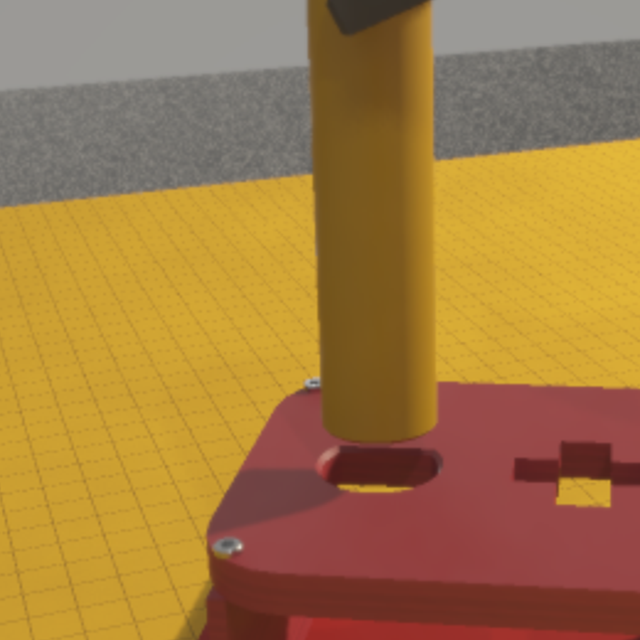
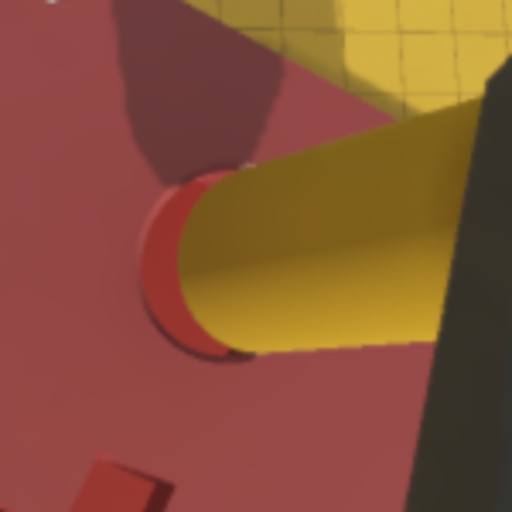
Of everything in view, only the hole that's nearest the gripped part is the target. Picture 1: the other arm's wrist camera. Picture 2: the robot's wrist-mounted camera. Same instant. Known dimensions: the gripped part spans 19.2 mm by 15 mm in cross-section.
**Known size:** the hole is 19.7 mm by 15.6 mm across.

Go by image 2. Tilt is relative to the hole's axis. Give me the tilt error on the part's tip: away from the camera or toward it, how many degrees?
Toward the camera, 3°
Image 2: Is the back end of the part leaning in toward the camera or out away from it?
away
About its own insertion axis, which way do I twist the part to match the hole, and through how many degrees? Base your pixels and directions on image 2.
Clockwise, through 4 degrees.
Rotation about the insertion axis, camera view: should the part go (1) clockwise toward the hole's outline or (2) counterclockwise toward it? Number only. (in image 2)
1
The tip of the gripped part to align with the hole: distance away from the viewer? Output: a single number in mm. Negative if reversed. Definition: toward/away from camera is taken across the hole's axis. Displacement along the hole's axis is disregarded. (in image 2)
-0.6
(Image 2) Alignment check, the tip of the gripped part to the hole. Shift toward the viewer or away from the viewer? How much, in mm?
toward, 0.6 mm
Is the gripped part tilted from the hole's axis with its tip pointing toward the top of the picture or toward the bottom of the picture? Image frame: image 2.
up
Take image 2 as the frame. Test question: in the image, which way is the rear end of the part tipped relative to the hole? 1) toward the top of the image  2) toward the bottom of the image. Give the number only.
2
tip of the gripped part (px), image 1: (379, 425)
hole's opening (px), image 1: (379, 463)
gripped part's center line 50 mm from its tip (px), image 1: (372, 125)
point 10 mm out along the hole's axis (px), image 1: (378, 409)
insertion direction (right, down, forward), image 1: [0.01, 0.93, 0.37]
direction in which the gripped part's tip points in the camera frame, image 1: [0.01, 0.95, 0.31]
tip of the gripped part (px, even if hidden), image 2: (263, 257)
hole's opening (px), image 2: (234, 260)
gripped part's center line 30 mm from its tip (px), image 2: (403, 231)
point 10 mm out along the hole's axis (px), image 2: (268, 250)
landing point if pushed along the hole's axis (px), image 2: (240, 264)
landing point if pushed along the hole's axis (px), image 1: (380, 461)
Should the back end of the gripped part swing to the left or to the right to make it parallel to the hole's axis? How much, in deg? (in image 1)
left, 1°
